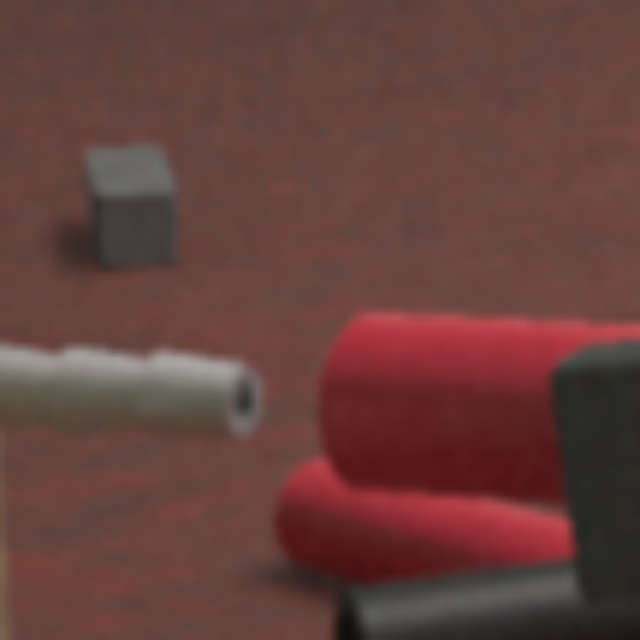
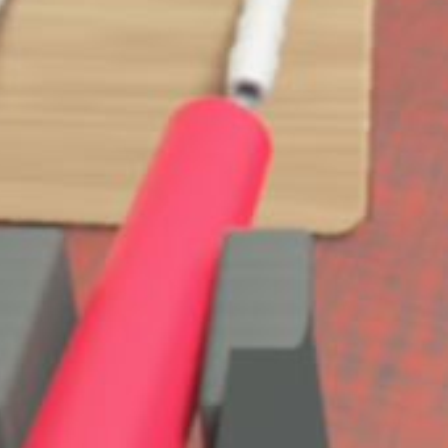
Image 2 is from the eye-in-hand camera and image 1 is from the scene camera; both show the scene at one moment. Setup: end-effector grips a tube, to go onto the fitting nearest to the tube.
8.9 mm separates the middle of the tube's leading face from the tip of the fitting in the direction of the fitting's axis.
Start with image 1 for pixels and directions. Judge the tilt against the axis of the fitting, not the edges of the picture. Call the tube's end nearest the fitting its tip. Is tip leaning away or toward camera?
away
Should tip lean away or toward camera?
toward
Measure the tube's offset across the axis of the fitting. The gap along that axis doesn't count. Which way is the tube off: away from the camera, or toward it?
toward
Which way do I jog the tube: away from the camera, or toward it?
away
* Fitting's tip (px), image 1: (244, 401)
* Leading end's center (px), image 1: (362, 401)
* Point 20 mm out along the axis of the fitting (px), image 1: (542, 416)
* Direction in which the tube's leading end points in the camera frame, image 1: [-0.88, 0.05, 0.46]
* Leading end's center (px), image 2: (218, 141)
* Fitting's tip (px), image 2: (246, 94)
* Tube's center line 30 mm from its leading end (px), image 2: (127, 393)
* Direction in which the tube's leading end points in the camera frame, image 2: [0.14, -0.58, 0.80]
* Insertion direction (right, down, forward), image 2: [0.06, -0.59, 0.80]
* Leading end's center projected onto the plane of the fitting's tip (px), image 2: (231, 87)
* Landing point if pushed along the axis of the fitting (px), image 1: (231, 395)
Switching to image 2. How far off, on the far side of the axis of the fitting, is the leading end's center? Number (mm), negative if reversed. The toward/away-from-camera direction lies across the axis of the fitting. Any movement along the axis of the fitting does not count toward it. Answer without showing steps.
0
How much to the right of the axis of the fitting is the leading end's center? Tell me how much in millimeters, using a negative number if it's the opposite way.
-2
